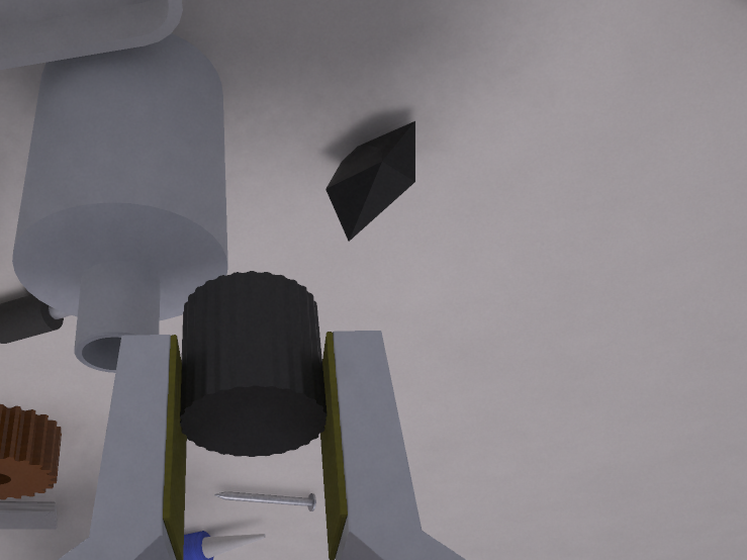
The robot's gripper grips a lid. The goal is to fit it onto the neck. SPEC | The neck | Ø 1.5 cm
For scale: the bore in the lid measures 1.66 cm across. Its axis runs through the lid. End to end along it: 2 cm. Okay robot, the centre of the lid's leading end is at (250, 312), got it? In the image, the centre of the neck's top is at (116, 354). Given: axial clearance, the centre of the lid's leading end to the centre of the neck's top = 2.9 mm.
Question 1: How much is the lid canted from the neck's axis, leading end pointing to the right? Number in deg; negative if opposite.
1

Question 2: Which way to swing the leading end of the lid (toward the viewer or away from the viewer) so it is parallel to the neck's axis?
Toward

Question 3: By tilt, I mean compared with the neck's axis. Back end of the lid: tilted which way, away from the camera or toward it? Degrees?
Toward the camera, 4°

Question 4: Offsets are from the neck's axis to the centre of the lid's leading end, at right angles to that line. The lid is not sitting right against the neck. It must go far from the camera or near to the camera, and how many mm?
Far from the camera, by 19.3 mm.

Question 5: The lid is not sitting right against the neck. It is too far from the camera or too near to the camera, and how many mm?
Too near to the camera, by 19.3 mm.
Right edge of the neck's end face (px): (158, 354)
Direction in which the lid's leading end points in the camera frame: [-0.02, -0.76, 0.65]
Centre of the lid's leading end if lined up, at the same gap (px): (115, 368)
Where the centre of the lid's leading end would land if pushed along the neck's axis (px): (249, 297)
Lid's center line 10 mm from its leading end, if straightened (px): (253, 368)
